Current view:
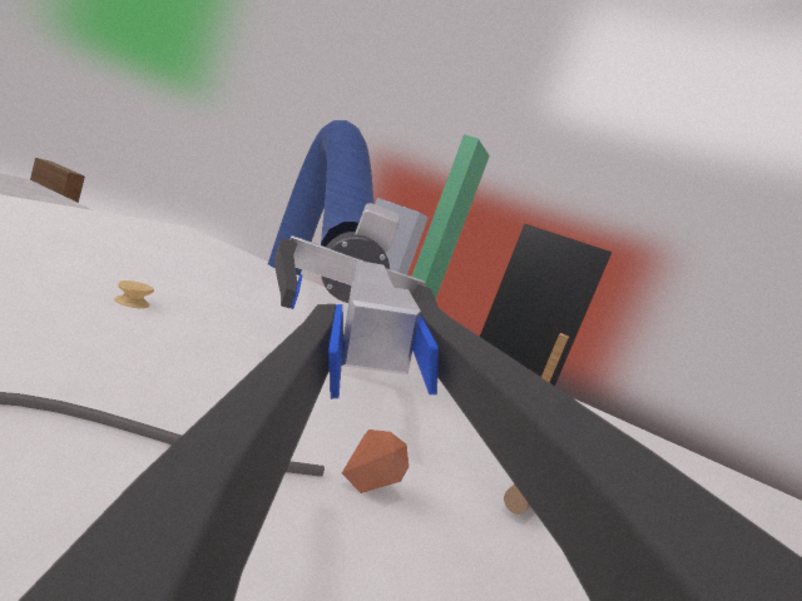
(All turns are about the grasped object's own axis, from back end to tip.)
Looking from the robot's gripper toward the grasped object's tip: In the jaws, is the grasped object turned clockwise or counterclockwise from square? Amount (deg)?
10° clockwise
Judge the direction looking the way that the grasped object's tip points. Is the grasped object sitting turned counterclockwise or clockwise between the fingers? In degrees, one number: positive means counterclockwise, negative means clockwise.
-10
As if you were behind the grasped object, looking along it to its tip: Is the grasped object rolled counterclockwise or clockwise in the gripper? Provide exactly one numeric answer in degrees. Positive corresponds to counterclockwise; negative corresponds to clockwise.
-10
